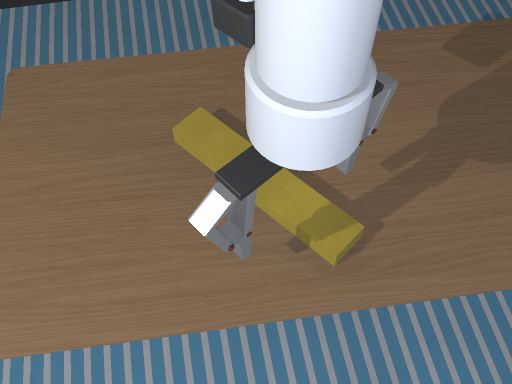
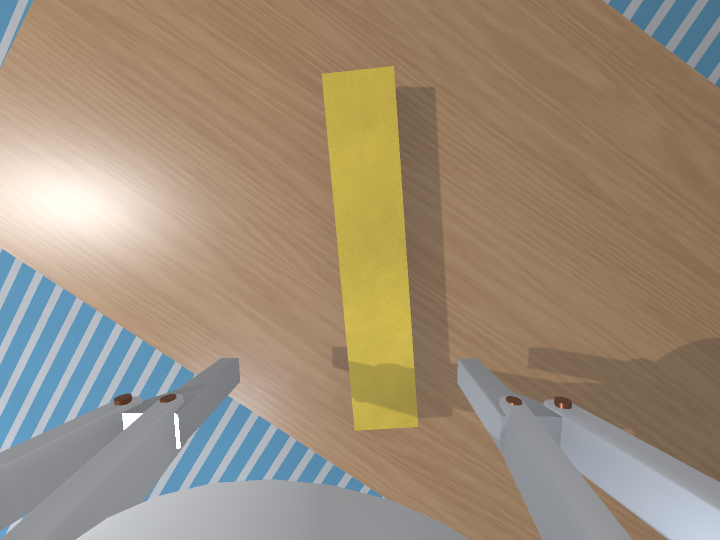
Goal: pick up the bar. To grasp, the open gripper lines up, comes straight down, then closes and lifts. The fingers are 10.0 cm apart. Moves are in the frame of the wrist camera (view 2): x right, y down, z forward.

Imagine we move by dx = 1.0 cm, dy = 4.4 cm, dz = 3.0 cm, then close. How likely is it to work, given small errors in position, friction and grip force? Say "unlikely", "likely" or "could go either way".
could go either way

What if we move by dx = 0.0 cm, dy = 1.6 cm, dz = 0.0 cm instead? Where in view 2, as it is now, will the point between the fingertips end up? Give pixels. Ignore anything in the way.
(347, 404)

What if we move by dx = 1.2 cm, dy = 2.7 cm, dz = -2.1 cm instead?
(375, 460)
